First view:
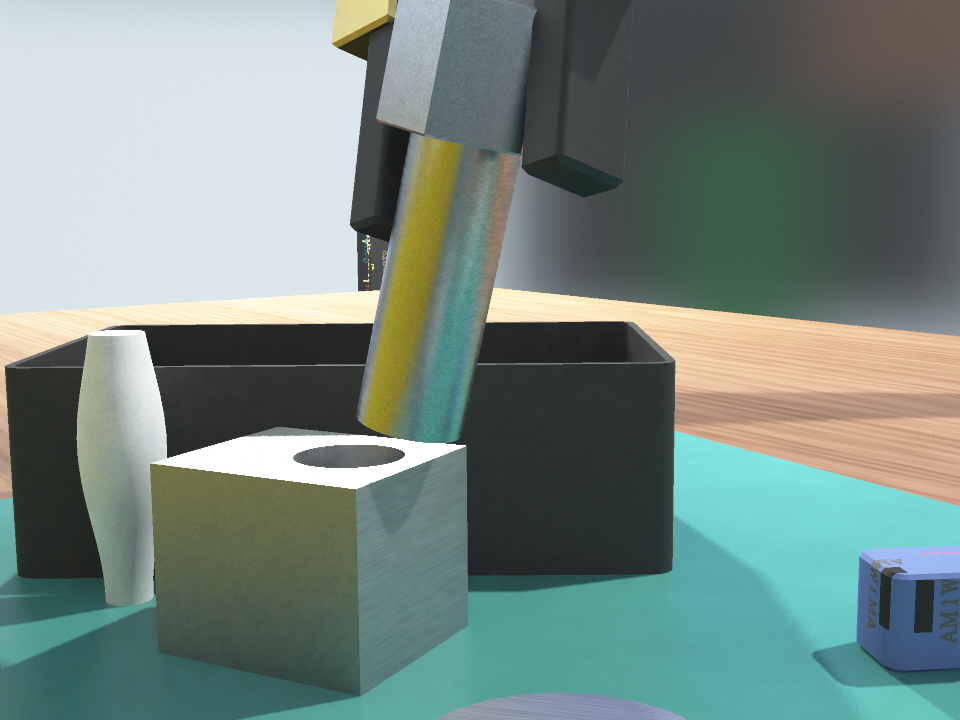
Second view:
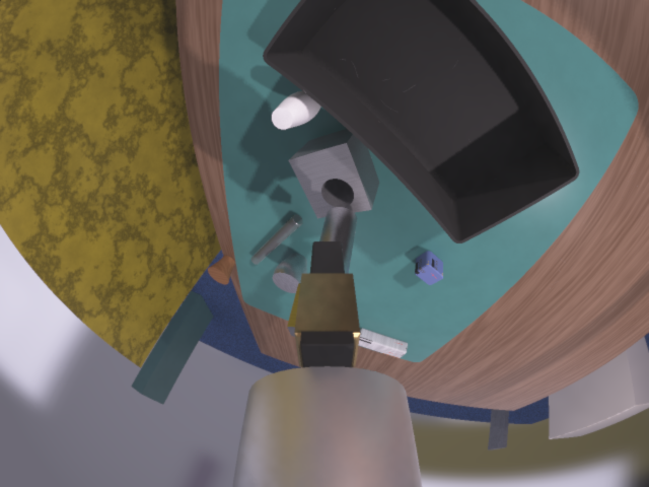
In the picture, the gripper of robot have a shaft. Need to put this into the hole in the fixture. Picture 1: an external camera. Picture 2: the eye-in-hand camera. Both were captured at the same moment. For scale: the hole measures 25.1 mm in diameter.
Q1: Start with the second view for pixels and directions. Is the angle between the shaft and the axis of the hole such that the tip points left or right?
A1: left

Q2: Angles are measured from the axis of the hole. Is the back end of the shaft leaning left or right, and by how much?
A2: Right, 10°

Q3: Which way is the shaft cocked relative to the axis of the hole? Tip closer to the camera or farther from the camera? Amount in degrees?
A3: closer, 9°

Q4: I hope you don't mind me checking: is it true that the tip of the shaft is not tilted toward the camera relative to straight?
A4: No

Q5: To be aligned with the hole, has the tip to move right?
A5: no

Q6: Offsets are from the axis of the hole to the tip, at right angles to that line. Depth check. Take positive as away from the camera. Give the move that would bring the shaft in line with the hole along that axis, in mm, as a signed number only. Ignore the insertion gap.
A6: -12.1

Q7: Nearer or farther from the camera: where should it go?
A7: nearer
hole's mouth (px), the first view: (349, 455)
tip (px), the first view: (409, 424)
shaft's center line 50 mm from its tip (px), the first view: (455, 197)
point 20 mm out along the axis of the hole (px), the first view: (347, 367)
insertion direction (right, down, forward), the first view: [0.01, 0.99, 0.14]
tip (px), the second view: (341, 217)
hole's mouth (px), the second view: (337, 193)
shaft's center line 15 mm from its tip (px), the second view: (338, 233)
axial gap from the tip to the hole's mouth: 8.5 mm
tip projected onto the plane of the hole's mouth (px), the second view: (344, 211)
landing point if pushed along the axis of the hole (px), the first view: (409, 462)

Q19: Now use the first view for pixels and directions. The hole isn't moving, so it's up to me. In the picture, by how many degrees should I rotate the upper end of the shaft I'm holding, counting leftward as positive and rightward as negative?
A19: 12°

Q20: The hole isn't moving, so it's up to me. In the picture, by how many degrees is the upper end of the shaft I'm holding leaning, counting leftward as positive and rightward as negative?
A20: -12°

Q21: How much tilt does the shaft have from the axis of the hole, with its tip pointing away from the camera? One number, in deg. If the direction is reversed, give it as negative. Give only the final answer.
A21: 7

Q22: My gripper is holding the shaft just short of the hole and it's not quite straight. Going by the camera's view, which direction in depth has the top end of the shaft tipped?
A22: Toward the camera
